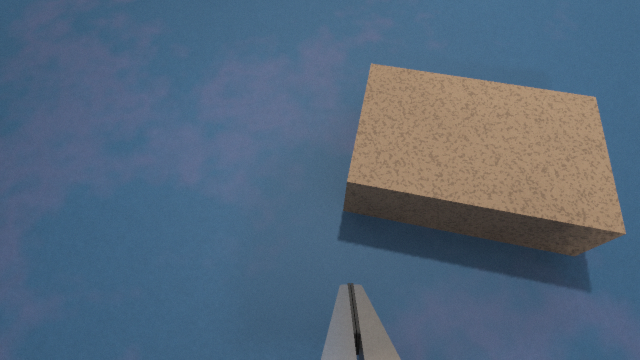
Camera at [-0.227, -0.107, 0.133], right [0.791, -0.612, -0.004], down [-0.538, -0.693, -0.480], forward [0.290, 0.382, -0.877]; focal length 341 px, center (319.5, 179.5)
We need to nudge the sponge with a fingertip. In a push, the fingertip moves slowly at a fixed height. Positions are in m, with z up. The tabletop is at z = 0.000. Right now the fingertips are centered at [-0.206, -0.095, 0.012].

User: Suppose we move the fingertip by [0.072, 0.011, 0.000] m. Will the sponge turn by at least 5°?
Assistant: No.

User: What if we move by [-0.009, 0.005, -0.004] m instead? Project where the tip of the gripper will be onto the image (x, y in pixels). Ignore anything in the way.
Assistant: [319, 299]

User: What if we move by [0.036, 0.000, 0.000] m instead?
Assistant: [423, 231]
